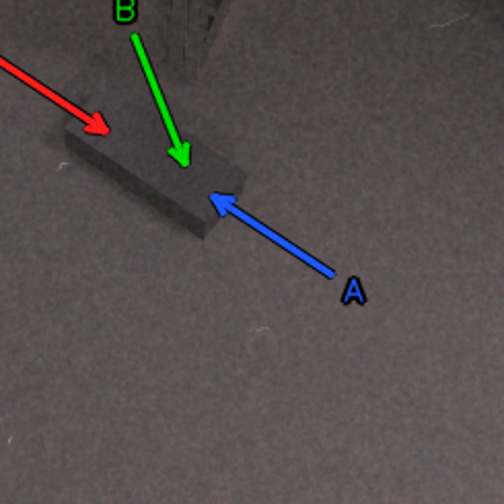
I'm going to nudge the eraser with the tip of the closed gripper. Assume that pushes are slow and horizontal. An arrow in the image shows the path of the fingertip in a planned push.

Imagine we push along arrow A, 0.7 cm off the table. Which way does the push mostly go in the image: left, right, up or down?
left

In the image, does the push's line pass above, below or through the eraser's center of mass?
Through it

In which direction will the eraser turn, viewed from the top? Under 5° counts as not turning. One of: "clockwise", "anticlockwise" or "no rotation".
no rotation
